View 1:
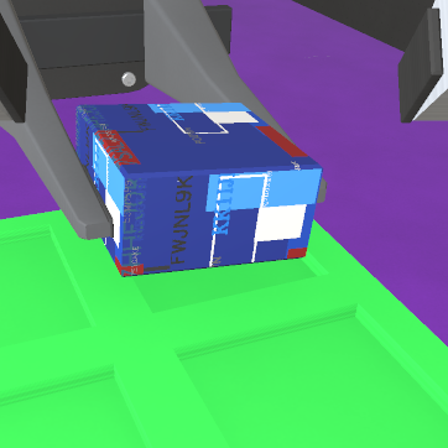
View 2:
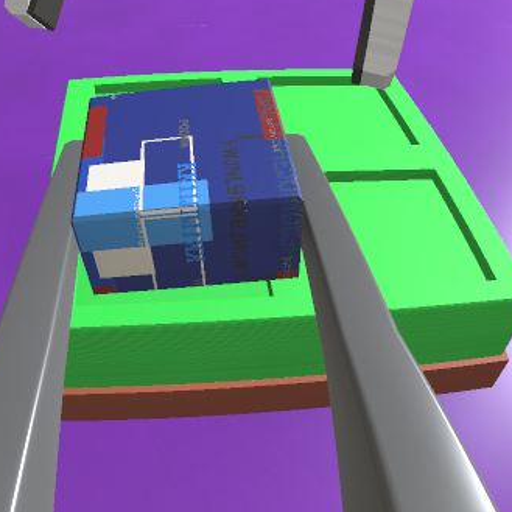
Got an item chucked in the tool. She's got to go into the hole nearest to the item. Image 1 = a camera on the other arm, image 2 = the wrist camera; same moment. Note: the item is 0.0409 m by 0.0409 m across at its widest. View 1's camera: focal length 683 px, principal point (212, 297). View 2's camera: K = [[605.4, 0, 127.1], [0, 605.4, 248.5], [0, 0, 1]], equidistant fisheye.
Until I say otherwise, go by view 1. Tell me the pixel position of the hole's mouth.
(207, 243)
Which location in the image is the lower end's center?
(184, 224)
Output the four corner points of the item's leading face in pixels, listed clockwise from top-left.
(79, 193), (230, 184), (300, 258), (123, 277)
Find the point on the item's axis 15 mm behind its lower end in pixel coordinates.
(190, 162)
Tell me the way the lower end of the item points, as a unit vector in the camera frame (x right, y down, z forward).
[-0.11, 0.84, 0.53]
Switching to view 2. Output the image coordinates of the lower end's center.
(192, 217)
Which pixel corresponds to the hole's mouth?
(168, 233)
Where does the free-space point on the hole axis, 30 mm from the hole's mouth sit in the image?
(163, 120)
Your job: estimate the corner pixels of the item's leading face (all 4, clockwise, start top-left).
(109, 170), (268, 154), (294, 277), (98, 294)
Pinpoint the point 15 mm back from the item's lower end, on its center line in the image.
(185, 164)
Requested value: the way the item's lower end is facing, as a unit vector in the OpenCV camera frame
[0.16, 0.68, 0.71]
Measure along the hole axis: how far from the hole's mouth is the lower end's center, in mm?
5.4 mm
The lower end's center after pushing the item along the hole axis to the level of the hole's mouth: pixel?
(192, 235)
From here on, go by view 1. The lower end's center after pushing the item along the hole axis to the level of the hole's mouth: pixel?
(184, 244)
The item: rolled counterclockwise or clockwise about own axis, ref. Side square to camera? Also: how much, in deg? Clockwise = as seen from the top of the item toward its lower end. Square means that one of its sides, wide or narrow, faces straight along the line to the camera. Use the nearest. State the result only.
counterclockwise, 22°
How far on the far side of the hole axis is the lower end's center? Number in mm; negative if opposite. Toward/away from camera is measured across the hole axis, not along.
-0.9
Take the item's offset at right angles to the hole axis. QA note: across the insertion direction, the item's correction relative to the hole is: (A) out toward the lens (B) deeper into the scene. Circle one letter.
B
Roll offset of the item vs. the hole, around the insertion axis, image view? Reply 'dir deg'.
cw 2
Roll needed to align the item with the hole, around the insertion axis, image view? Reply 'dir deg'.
ccw 2
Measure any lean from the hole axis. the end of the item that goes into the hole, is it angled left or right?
left
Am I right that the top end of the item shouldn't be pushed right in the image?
Yes
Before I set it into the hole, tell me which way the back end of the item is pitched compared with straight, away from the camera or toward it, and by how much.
Away from the camera by 4°
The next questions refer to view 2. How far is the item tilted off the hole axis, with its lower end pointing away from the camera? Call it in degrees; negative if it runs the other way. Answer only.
+3
